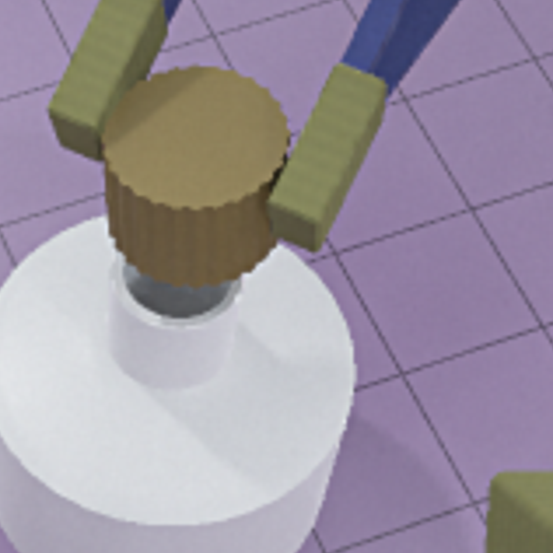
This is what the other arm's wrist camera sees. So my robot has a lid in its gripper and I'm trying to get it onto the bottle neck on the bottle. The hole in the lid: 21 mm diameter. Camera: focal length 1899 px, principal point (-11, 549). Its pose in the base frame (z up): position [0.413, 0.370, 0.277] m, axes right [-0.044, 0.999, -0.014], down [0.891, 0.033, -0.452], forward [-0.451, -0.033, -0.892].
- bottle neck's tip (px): (177, 272)
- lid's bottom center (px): (195, 216)
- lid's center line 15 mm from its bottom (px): (195, 145)
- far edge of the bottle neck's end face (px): (184, 218)
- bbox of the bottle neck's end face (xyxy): [111, 218, 244, 328]
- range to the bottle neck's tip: 28.0 cm
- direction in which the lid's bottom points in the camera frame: [0.10, 0.48, 0.87]

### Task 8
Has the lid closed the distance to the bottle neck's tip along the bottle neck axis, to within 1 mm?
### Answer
no
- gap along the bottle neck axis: 10 mm
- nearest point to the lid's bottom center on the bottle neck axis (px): (183, 231)
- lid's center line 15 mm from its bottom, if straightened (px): (204, 148)
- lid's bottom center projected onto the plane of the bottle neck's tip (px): (189, 258)

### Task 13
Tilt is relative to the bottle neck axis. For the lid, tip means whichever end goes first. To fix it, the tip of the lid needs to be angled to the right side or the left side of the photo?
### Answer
It needs to be angled to the left side.

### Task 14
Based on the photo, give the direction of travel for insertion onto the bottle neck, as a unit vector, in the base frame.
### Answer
[0.00, 0.00, -1.00]

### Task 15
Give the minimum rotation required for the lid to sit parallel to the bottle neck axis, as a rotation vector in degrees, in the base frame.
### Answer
[-5, 2, 0]

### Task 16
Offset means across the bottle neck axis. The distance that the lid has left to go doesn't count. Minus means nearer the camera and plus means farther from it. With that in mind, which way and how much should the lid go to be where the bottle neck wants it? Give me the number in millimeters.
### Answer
-3 mm

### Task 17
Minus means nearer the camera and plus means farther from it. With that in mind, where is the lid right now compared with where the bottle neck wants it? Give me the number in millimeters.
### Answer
+3 mm

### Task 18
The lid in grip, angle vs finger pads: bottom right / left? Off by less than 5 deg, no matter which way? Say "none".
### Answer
right

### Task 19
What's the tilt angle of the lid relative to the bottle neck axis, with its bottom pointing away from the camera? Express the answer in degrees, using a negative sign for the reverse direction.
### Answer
-1

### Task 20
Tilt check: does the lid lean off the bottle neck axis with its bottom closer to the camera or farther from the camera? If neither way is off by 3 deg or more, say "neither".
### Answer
neither

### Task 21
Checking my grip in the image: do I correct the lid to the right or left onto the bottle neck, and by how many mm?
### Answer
Left, 1 mm
